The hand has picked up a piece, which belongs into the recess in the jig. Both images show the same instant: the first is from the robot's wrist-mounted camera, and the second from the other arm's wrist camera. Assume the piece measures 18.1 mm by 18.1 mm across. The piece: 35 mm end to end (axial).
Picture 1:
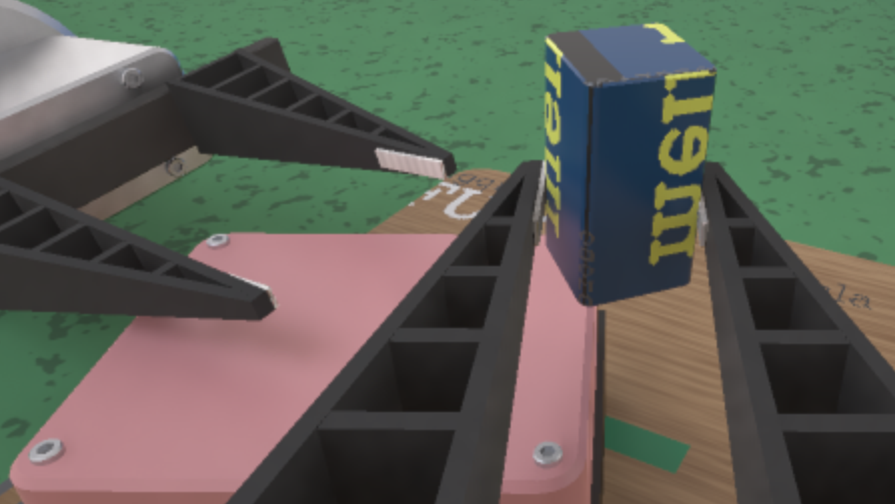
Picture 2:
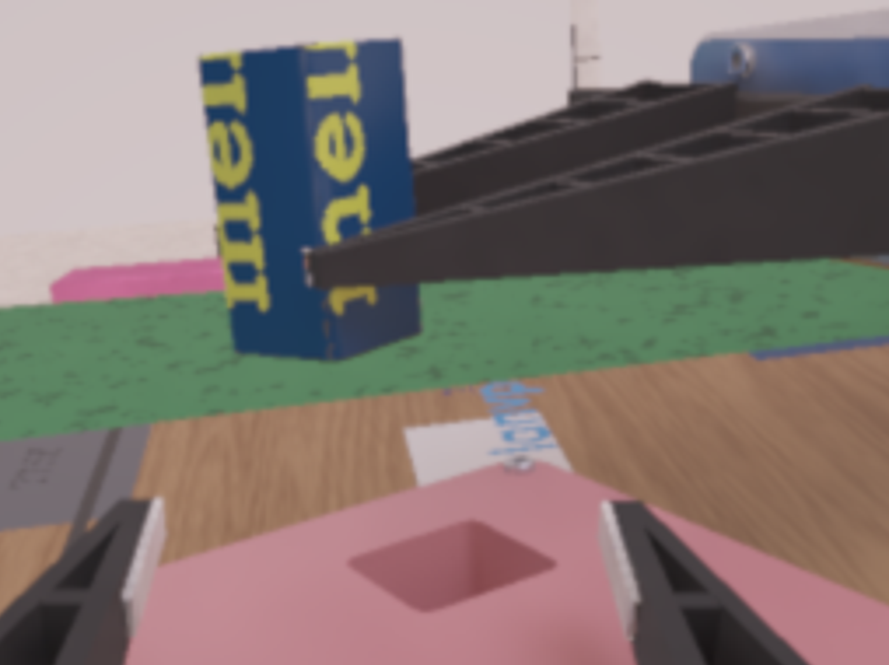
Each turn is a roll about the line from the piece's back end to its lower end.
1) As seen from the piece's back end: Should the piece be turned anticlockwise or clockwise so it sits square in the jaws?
Clockwise
